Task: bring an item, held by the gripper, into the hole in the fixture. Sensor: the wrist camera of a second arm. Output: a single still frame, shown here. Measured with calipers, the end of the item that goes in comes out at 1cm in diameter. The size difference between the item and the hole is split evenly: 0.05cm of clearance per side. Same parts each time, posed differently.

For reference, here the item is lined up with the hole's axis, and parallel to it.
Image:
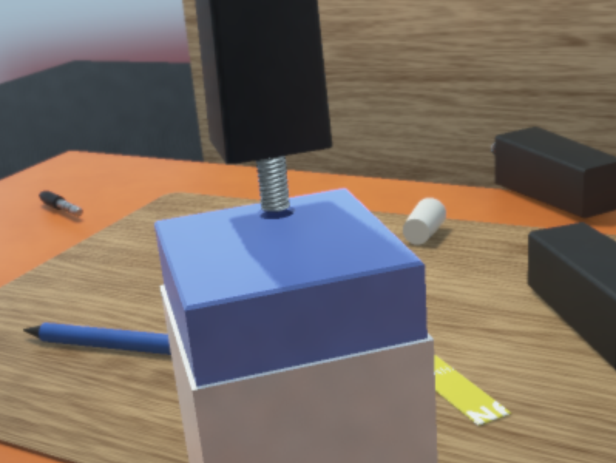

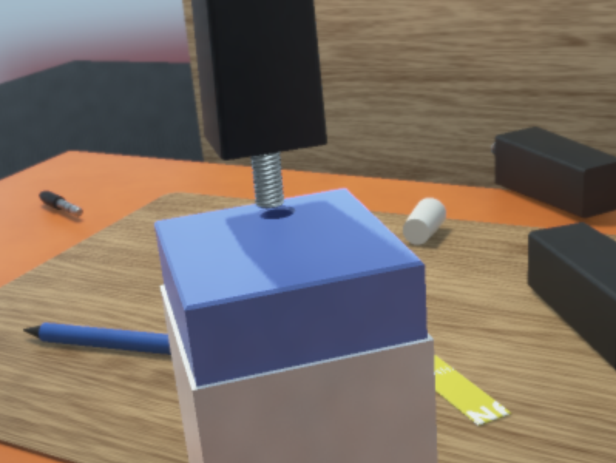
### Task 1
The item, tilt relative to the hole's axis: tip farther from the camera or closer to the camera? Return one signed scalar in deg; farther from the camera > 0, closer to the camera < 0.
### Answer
0
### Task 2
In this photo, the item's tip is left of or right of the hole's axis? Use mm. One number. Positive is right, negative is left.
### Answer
-2
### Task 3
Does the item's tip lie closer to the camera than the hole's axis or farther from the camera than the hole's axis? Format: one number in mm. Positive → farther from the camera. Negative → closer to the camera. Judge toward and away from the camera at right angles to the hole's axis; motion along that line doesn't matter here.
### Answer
1
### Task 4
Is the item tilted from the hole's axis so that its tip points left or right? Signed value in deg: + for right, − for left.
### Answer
-1
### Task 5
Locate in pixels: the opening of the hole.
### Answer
[276, 212]
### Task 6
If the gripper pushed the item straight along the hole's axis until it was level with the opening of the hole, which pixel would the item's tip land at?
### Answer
[270, 211]
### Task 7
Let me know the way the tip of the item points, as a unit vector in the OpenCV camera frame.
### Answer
[0.09, 0.91, 0.40]

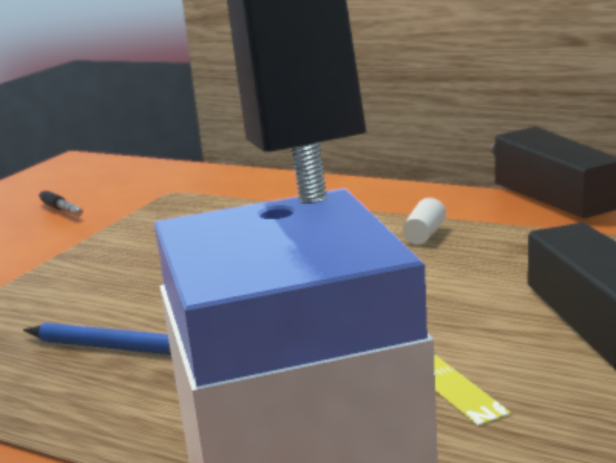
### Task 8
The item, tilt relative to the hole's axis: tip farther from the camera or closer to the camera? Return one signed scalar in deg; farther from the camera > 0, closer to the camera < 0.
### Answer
-6
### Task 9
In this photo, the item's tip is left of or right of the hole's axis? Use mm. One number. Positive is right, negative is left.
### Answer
13
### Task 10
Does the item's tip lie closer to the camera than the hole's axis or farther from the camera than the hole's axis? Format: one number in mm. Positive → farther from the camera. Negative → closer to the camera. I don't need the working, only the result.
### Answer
7
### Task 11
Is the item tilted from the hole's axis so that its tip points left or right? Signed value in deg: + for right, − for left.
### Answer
3
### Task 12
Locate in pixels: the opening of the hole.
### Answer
[276, 212]
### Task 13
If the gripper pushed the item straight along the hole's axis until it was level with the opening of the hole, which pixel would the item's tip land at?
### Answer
[313, 201]
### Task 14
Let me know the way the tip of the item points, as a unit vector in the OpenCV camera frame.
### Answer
[0.15, 0.94, 0.30]

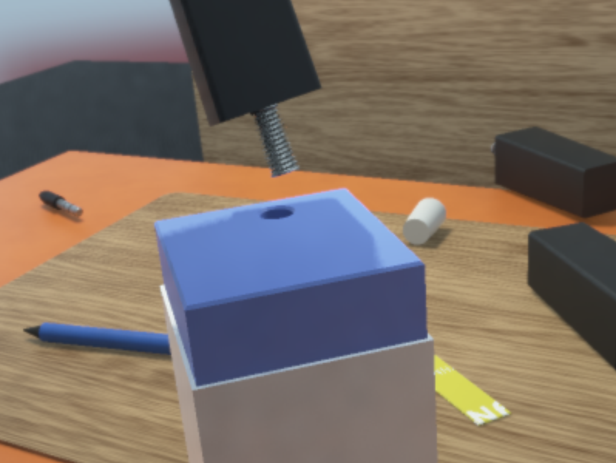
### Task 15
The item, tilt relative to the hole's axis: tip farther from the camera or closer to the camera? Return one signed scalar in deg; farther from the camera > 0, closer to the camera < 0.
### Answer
-13
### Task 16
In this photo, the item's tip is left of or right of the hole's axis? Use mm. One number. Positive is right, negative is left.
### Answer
4
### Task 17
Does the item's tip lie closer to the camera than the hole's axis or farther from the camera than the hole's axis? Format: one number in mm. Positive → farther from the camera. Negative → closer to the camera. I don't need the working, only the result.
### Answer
2
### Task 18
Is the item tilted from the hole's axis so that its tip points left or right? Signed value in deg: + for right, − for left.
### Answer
13
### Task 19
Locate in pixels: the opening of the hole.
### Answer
[276, 212]
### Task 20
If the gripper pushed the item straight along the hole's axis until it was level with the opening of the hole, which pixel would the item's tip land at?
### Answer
[288, 208]
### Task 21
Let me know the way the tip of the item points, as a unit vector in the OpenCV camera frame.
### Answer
[0.32, 0.93, 0.17]
